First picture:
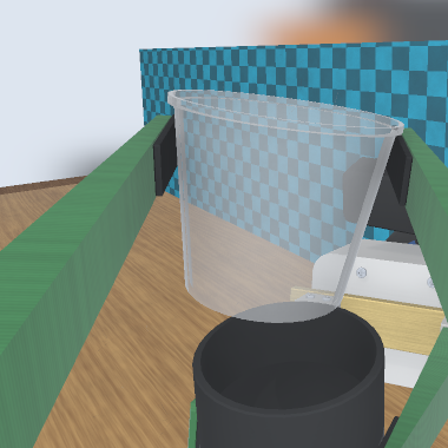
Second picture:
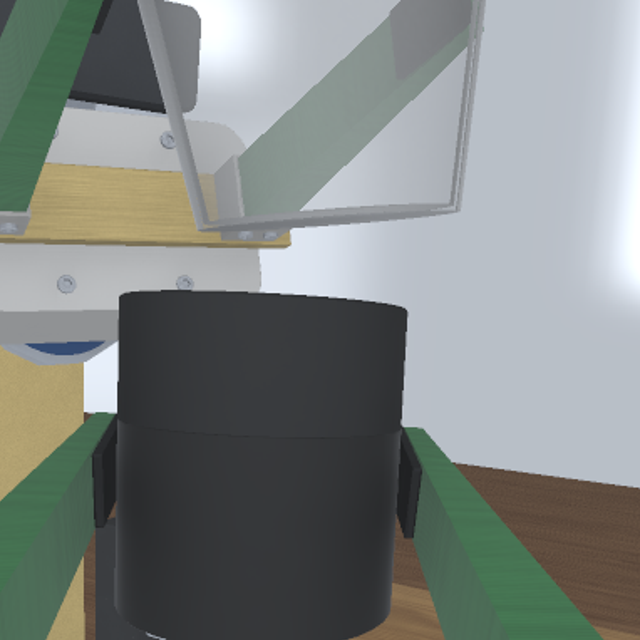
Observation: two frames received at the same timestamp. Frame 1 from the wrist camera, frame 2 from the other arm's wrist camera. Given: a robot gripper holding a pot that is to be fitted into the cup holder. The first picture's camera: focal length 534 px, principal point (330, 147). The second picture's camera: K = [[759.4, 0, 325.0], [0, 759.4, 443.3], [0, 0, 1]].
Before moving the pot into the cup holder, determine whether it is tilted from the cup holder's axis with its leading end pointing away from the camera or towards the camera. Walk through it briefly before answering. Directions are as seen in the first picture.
Leading end at (265, 284)
30 mm back along its center line: (279, 175)
If it were straight, that would be at (259, 176)
The difference has a component of 1.6 px away from the camera
At about 1.06 px/mm, that's 1.6 / 1.06 = 1.5 mm
Its tail end leans asin(1.5 / 30) = 3° that way, so its leading end points towards the camera
Answer: towards
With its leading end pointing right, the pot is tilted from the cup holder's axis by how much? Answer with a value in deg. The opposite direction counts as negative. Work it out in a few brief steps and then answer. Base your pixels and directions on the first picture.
Leading end at (265, 284)
30 mm back along its center line: (279, 175)
If it were straight, that would be at (259, 176)
The difference has a component of 19.9 px right
At about 3.92 px/mm, that's 19.9 / 3.92 = 5.1 mm
Its tail end leans asin(5.1 / 30) = 10° that way, so its leading end points left
Answer: -10
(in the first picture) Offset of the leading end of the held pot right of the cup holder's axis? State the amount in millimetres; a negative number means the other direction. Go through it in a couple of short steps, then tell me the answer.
Leading end at (265, 284), cup holder at (289, 348)
Gap along the axis ≈ 13.0 mm
Pushed straight in, it lands at (267, 327)
Its miss has a component of 20.6 px left
Scale that way ≈ 3.82 px/mm
Offset = 20.6 / 3.82 = 5.4 mm
Answer: -5.4
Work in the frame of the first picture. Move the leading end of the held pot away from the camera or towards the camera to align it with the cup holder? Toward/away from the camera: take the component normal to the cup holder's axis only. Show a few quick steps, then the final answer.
The first picture: leading end at (265, 284), cup holder at (289, 348)
The second picture: leading end at (328, 221), cup holder at (265, 303)
Let g be the gap along the axis, d the offset away from the first picture's camera, and s the offset to the right in the first picture
s ≈ -5.4 mm
In the first picture it looks 16.6 mm out along the axis: 0.83 g + 0.55 d + 0.01 s = 16.6
In the second picture it looks 13.4 mm out along the axis: 1.0 g + 0.06 d + 0.03 s = 13.4
Solving: g = 12.9 mm, d = 10.8 mm
Answer: towards
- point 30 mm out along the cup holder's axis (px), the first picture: (284, 238)
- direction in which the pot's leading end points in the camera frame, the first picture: [-0.14, 0.98, 0.15]
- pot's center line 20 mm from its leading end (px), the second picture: (319, 86)
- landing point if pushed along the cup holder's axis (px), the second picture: (324, 303)
